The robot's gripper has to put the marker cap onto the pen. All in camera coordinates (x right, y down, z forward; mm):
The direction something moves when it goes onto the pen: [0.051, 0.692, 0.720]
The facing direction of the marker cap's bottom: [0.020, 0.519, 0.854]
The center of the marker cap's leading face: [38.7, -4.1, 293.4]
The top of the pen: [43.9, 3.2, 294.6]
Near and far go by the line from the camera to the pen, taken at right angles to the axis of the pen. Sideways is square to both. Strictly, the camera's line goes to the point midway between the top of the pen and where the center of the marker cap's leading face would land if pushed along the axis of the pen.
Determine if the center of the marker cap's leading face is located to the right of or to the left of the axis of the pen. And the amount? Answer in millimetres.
5.4 mm left
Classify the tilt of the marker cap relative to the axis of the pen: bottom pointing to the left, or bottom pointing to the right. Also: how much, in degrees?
4 degrees left
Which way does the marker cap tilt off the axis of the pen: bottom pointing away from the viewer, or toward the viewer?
Away
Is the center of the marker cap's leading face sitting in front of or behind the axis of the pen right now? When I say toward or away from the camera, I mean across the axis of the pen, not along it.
Behind
